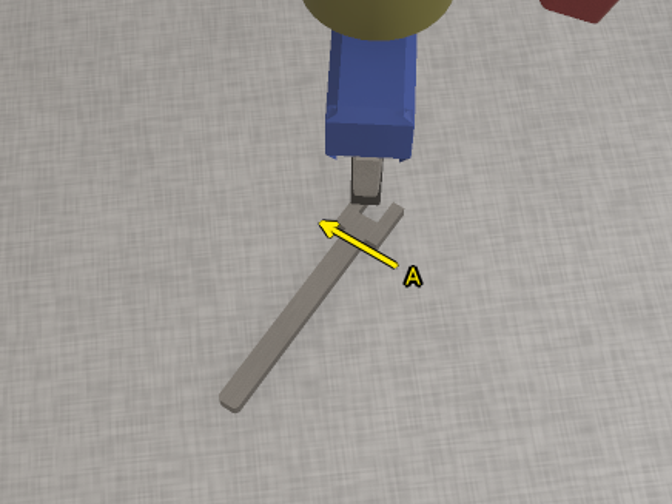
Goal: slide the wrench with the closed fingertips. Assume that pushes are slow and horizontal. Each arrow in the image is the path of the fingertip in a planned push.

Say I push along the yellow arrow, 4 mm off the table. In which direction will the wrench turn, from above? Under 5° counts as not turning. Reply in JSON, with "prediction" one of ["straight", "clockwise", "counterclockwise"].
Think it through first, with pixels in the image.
The push goes from (395, 265) to (322, 223).
In the image, it goes mostly left.
The center of mass is at (315, 289).
The push's line passes above the center of mass.
Pushing left, above the center of mass, turns it counterclockwise.
Answer: {"prediction": "counterclockwise"}
